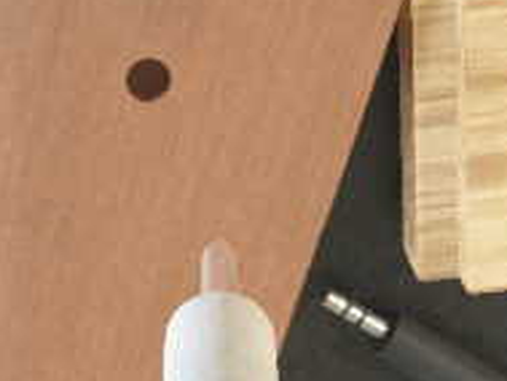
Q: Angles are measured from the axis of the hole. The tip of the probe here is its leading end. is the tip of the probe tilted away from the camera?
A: yes
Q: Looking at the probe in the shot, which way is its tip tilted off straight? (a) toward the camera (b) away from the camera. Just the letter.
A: b
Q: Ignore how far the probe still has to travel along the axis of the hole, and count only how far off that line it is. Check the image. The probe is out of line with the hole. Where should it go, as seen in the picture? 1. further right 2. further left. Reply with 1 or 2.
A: 2
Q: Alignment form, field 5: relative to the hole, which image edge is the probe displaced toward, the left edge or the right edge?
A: Right edge
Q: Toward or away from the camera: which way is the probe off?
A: Away from the camera
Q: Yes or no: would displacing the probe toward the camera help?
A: Yes
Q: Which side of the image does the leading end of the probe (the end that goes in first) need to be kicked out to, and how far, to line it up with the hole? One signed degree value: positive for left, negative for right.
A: 5°
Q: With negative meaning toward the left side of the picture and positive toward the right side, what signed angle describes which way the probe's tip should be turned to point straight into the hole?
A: -5°
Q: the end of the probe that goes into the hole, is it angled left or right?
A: right
